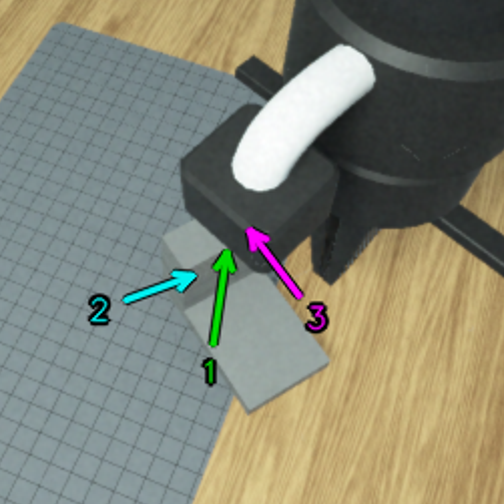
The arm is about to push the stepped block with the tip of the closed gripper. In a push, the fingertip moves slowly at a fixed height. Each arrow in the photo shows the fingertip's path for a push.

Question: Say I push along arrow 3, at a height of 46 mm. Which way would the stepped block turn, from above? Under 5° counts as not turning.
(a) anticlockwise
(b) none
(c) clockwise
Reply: a
